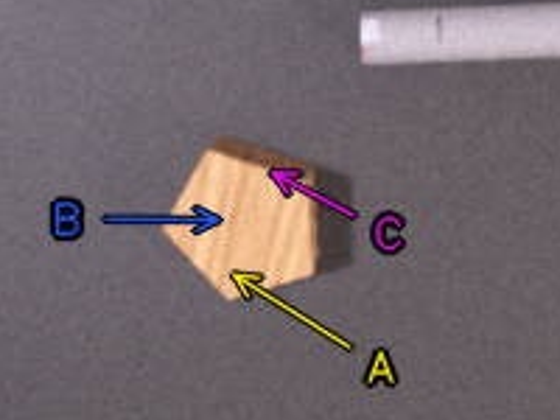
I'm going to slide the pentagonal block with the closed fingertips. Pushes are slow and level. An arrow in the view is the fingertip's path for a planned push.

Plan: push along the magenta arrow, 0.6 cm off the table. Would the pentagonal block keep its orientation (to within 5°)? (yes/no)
no
